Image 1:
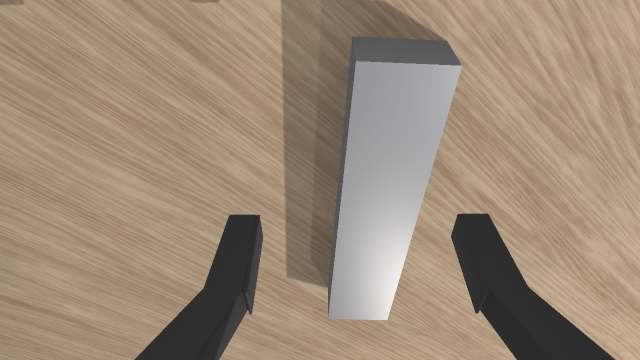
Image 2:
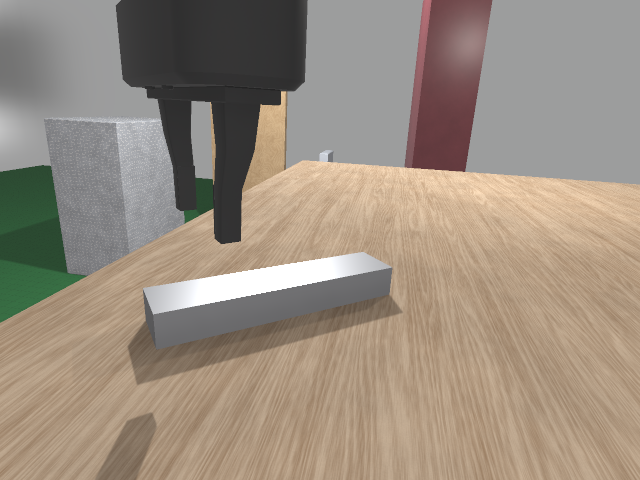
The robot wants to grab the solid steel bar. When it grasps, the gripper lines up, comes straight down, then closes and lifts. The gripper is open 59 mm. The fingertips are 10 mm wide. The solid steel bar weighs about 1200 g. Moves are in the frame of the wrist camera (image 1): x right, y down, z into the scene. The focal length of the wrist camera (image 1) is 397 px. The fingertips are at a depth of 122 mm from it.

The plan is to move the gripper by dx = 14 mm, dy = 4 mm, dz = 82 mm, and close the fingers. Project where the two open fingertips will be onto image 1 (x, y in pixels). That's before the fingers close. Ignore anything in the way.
(311, 215) and (426, 214)

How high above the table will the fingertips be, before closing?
13 mm

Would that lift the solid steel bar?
Yes

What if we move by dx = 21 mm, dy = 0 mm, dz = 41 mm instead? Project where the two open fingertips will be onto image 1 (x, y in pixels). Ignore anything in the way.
(327, 214) and (470, 213)

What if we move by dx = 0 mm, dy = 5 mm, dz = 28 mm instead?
(272, 229) and (428, 228)
